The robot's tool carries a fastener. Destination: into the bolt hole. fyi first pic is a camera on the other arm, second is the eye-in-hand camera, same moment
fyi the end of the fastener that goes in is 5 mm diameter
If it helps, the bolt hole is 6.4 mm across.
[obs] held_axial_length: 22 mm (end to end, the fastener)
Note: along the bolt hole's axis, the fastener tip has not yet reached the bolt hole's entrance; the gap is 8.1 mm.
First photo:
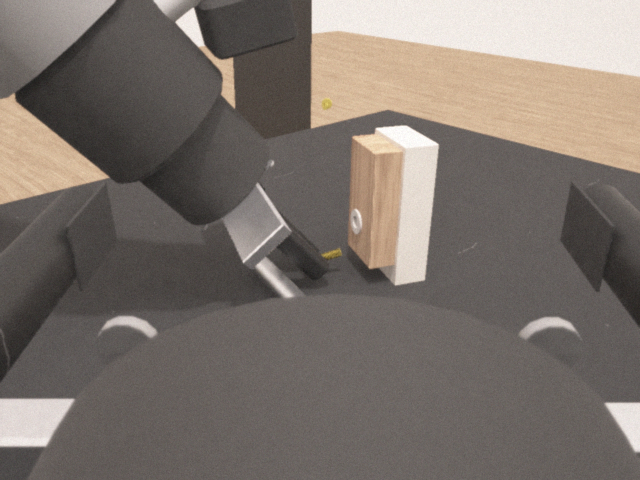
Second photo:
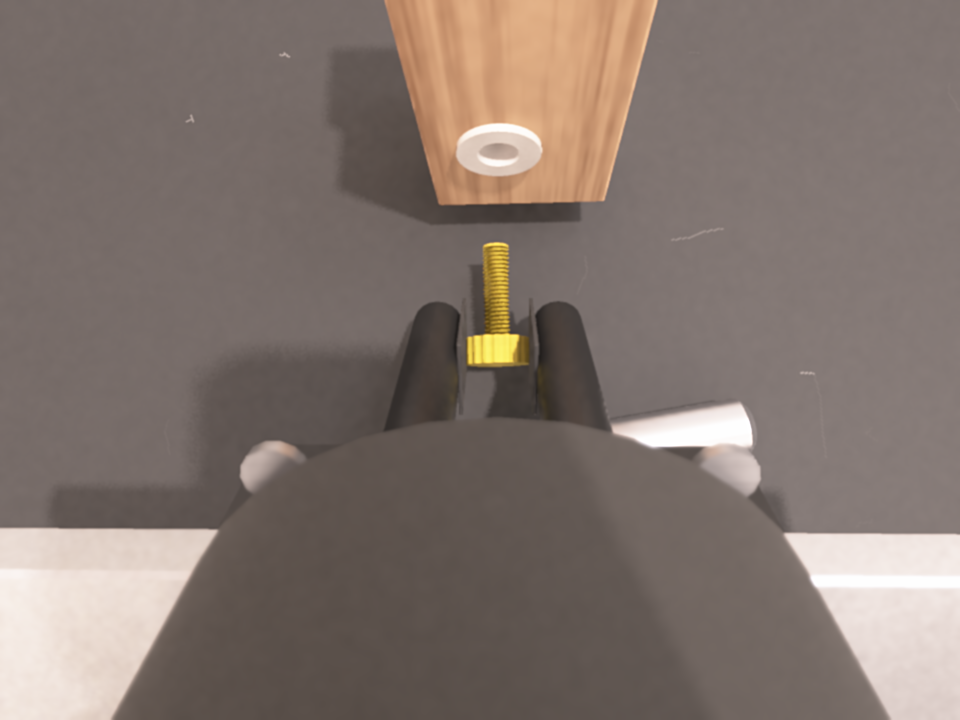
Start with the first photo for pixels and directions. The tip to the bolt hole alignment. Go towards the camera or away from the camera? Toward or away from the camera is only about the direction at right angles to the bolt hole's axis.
Towards
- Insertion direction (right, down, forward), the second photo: [0.01, -0.97, 0.23]
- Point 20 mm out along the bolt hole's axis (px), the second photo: [498, 270]
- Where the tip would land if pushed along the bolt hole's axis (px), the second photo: [495, 206]
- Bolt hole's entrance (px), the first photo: [355, 221]
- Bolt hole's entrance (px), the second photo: [498, 154]
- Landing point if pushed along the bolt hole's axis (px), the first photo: [353, 250]
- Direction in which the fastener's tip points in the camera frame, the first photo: [0.93, -0.28, 0.25]
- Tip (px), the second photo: [495, 246]
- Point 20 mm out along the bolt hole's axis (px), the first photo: [321, 226]
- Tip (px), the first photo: [339, 252]
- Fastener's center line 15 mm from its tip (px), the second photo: [496, 325]

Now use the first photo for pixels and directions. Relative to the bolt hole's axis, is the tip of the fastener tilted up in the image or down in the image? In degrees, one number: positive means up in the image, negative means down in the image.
8

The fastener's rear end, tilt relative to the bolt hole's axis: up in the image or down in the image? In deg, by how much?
8° down

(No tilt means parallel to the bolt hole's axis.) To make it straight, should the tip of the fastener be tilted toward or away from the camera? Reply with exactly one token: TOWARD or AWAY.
AWAY

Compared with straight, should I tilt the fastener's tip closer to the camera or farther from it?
Farther from the camera.
